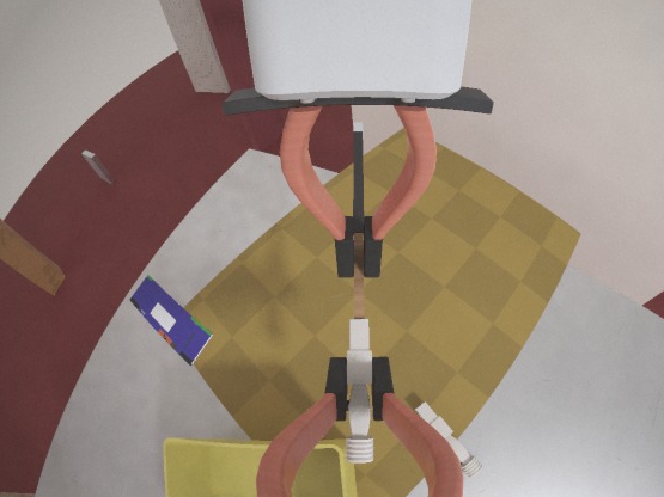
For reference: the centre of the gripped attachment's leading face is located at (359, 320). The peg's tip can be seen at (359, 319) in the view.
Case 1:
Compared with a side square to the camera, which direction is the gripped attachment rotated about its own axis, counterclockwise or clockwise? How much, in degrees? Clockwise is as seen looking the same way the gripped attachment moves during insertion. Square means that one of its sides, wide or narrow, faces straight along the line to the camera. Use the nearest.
Hard to tell from this view: probably between 11.0° clockwise and 20.0° counterclockwise. I'd look again from closer, or from another side.
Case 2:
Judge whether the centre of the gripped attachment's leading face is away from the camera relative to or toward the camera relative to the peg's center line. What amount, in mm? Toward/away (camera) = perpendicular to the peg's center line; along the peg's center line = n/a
Can't tell exactly from this view: somewhere between 2.0 mm toward and 11.0 mm away. A closer look or another angle would help.
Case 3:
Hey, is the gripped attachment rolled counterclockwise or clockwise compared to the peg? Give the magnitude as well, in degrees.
Hard to tell from this view: probably between 19.0° clockwise and 12.0° counterclockwise. I'd look again from closer, or from another side.
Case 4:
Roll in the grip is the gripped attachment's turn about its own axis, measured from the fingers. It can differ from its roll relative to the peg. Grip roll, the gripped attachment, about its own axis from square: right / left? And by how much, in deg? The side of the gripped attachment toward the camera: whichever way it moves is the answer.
Can't tell exactly from this view: somewhere between 18.0° left and 12.0° right. I'd look again from closer, or from another side.
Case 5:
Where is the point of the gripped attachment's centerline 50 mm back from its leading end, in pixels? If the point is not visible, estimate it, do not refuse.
(359, 410)
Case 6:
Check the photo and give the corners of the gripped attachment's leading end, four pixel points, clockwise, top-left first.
(349, 318), (368, 318), (368, 321), (349, 322)
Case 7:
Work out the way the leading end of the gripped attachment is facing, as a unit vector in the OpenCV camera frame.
[0.00, -0.93, 0.36]
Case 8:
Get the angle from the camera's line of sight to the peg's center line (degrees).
76.9°
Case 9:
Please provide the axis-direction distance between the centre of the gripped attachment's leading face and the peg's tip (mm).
0.8 mm
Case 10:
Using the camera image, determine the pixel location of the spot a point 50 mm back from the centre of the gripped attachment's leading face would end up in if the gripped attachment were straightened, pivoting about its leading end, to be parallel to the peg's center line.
(359, 410)
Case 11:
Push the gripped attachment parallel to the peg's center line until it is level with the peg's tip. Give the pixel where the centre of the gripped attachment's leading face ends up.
(359, 319)
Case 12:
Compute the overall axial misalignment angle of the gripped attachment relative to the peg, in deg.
0.0°
